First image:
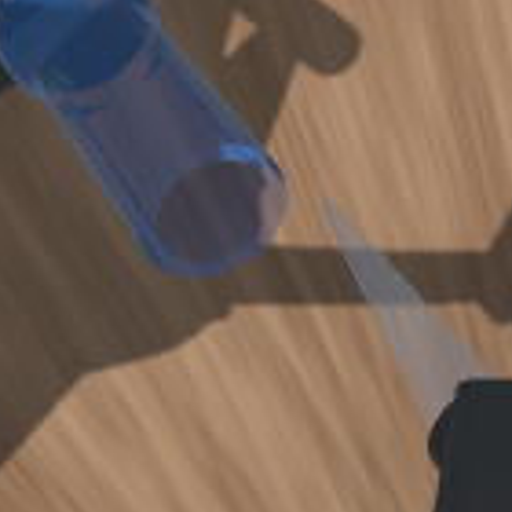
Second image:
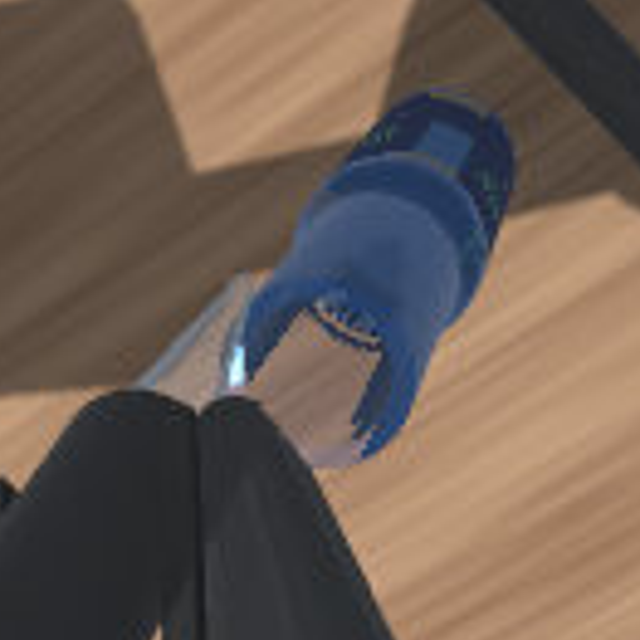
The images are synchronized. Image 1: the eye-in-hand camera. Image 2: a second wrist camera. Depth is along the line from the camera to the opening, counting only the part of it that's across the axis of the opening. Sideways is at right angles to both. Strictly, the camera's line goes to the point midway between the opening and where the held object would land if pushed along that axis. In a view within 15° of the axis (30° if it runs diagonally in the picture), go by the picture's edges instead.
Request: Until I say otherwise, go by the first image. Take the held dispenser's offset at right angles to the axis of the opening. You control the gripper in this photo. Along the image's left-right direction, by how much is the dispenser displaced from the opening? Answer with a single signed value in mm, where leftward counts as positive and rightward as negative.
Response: -11.2 mm
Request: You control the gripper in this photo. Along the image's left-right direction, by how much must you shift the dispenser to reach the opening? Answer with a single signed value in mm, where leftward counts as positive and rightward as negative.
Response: +11.2 mm
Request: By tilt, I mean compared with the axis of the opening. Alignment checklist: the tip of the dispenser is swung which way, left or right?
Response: right
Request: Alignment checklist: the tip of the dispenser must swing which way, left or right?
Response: left
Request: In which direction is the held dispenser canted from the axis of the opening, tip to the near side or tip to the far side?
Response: Far side
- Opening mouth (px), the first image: x=215, y=212
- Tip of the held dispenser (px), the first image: x=325, y=203
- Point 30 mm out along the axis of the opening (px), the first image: x=324, y=358
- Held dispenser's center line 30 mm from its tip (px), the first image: x=430, y=354
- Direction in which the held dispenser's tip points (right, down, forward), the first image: [-0.48, -0.57, 0.67]
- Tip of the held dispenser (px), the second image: x=246, y=281
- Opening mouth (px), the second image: x=317, y=375
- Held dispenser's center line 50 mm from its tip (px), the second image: x=111, y=516
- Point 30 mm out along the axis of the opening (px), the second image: x=252, y=482
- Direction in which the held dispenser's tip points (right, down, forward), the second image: [0.24, -0.27, 0.93]
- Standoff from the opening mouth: 6.4 mm
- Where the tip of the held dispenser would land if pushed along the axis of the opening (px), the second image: x=260, y=265
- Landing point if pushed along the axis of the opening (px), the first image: x=302, y=177
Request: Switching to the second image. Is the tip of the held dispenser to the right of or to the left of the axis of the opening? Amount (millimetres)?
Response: Left, 5.7 mm
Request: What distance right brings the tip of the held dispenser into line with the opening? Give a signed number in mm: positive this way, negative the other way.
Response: 5.7
